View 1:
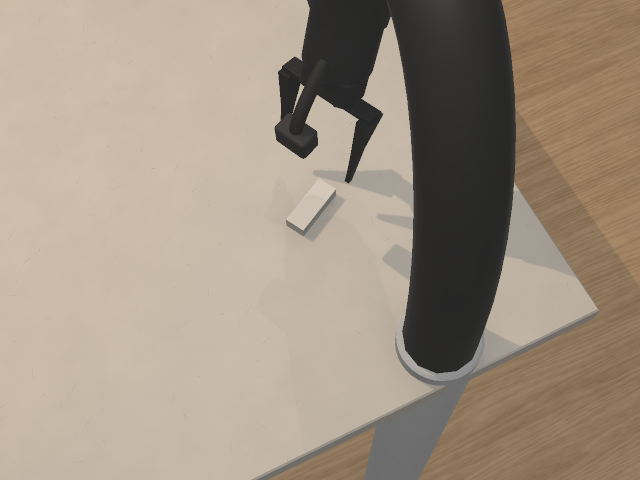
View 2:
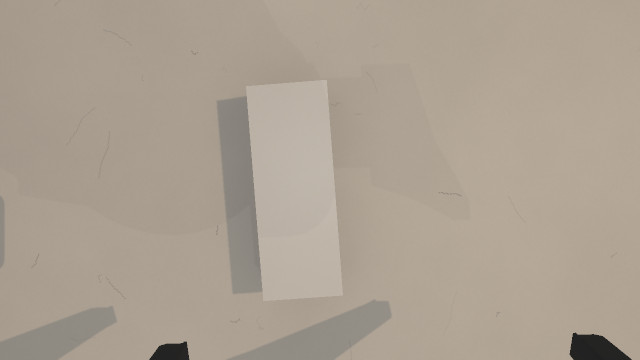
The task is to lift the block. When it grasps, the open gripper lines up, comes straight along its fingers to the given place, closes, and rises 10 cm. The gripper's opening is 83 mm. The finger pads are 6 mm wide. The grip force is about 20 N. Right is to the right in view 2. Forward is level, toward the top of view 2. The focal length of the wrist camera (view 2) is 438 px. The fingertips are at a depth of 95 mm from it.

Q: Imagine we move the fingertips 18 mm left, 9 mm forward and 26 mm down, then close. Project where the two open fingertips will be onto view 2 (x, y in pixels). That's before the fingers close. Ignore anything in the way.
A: (154, 281) and (454, 273)

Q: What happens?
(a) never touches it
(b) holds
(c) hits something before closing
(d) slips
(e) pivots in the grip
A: a

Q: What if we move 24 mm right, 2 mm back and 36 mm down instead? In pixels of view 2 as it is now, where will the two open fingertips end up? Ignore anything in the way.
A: (305, 306) and (584, 300)

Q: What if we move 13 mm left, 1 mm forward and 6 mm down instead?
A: (143, 335) and (500, 327)
